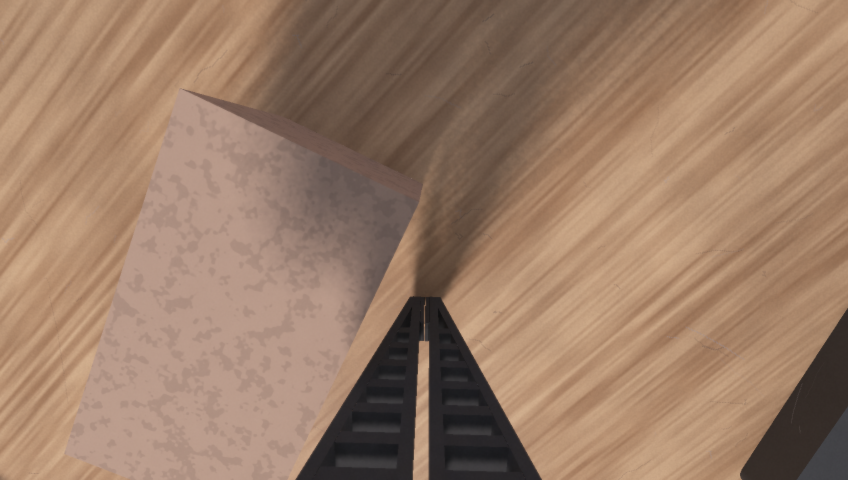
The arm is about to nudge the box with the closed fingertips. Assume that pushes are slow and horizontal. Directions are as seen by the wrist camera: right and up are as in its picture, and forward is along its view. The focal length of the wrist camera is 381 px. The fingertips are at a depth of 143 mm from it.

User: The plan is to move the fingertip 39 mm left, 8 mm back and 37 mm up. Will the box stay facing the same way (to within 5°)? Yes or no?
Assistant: No
